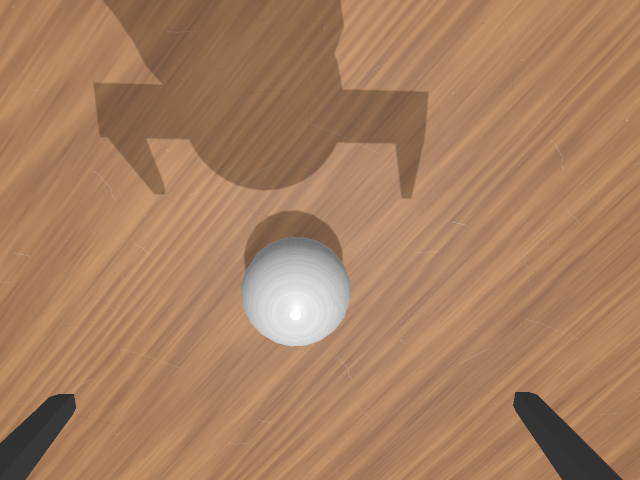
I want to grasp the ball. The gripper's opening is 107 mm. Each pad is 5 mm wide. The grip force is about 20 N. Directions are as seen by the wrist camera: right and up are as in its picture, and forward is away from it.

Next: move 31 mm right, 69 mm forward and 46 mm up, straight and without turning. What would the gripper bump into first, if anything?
Nothing
